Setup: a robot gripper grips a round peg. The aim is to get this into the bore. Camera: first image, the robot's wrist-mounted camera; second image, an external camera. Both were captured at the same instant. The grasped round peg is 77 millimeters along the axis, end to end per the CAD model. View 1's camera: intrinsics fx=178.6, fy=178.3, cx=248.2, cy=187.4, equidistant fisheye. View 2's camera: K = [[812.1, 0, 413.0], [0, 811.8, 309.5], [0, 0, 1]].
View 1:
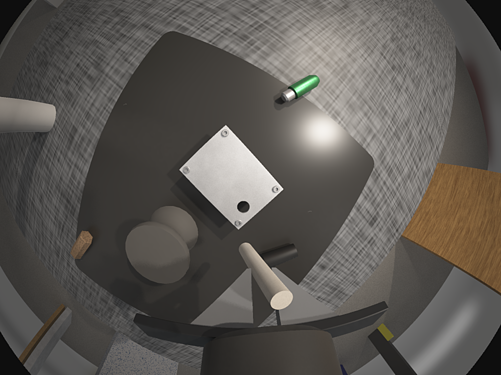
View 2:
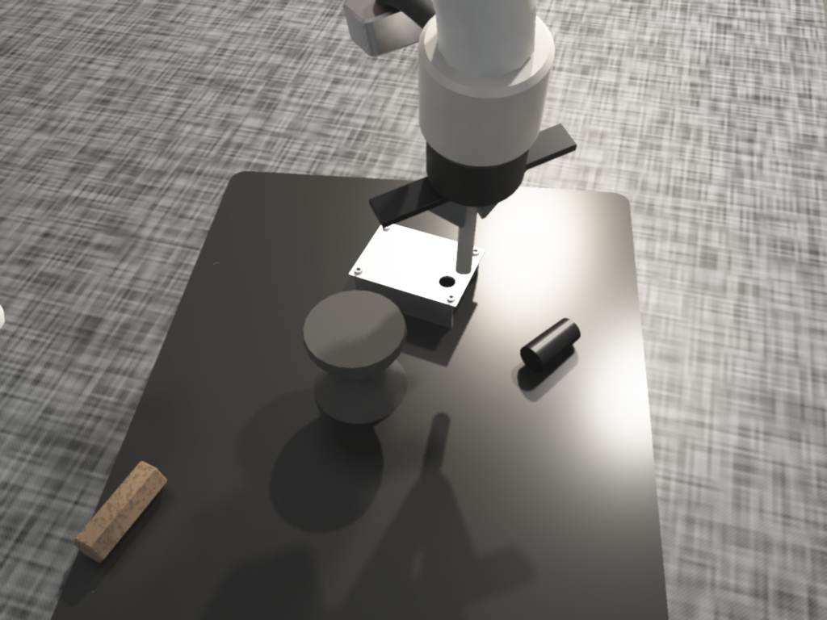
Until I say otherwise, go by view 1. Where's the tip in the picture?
(245, 248)

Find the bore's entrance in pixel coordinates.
(243, 207)

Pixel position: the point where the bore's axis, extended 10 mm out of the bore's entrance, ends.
(244, 210)

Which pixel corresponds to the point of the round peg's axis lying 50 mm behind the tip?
(264, 276)

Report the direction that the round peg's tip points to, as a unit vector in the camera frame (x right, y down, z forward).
[-0.24, -0.01, 0.97]

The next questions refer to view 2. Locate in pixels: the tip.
(463, 270)

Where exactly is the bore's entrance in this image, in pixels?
(447, 281)

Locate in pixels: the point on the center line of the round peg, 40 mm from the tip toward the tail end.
(467, 219)

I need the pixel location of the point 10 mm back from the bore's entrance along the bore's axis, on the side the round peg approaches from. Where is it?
(447, 272)

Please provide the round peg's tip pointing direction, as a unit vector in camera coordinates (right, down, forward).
[-0.04, 0.80, 0.60]

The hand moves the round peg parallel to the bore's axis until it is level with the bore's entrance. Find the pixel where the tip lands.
(461, 306)

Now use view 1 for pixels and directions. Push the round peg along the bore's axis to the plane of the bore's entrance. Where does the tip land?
(242, 231)

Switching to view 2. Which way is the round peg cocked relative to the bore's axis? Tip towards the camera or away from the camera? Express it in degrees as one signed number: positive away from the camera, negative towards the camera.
-12

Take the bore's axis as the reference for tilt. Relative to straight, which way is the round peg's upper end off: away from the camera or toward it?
Its upper end is off away from the camera.

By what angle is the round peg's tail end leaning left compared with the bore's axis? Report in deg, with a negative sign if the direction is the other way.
-3

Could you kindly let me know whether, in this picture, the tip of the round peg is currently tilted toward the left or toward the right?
The tip is tilted toward the left.

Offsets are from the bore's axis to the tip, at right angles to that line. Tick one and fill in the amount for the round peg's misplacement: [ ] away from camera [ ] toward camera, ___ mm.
Toward camera, 24.1 mm

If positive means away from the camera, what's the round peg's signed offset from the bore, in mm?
-24.1 mm
